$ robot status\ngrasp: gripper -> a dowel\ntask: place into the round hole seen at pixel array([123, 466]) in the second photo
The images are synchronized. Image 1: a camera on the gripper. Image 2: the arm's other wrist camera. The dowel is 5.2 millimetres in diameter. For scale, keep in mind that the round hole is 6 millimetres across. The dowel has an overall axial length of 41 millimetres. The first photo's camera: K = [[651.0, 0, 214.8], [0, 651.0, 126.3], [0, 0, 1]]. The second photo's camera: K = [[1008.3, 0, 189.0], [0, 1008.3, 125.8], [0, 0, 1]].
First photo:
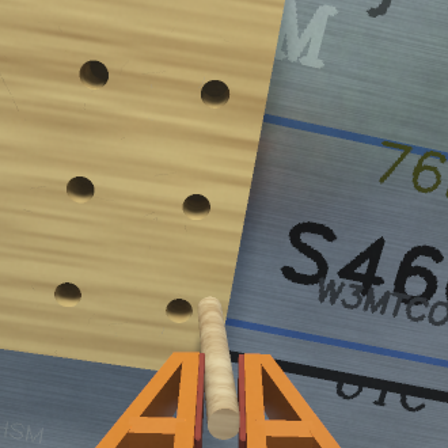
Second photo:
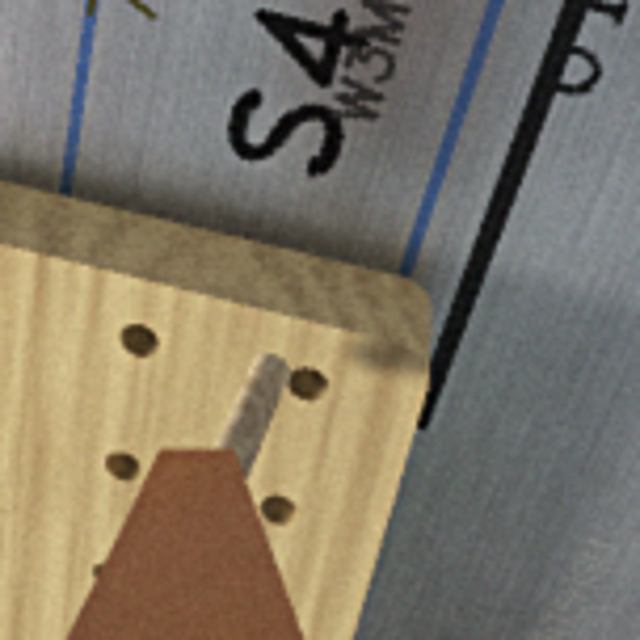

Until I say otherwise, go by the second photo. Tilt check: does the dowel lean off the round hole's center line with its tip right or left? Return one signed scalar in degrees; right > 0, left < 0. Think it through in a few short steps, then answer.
Tip at (271,369)
10 mm back along its center line: (251,414)
If it were straight, that would be at (258,419)
The difference has a component of 8.1 px left
At about 8.02 px/mm, that's 8.1 / 8.02 = 1.0 mm
Its back end leans asin(1.0 / 10) = 6° that way, so its tip points right
Answer: 6

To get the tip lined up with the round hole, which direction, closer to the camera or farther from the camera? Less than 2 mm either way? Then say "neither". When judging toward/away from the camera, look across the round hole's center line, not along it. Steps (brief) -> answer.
The second photo: tip at (271,369), round hole at (123,466)
The first photo: tip at (209,308), round hole at (80,189)
Let g be the gap along the axis, d the offset away from the second photo's camera, and s the offset to the right in the second photo
s ≈ 15.7 mm
In the second photo it looks -19.0 mm out along the axis: 0.73 g + 0.68 d - 0.04 s = -19.0
In the first photo it looks 36.3 mm across the axis (right is positive): -0.97 d + 0.25 s = 36.3
Solving: g = 5.9 mm, d = -33.4 mm
Answer: farther

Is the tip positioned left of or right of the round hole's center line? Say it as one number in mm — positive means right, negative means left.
15.7
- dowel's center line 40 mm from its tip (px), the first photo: (224,420)
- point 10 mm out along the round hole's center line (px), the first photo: (70,206)
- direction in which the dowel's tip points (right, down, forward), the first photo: [-0.06, -0.16, 0.99]
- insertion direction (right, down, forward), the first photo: [-0.01, -0.24, 0.97]
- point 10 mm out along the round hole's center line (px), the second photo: (103,514)
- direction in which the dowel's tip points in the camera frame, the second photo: [0.32, -0.35, 0.88]
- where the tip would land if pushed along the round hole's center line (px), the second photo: (279,341)
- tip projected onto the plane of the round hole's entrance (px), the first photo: (209,293)

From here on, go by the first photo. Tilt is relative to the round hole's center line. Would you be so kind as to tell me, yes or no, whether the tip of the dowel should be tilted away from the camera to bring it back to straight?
No

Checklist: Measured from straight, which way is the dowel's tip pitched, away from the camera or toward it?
The tip is pitched 6° away from the camera.
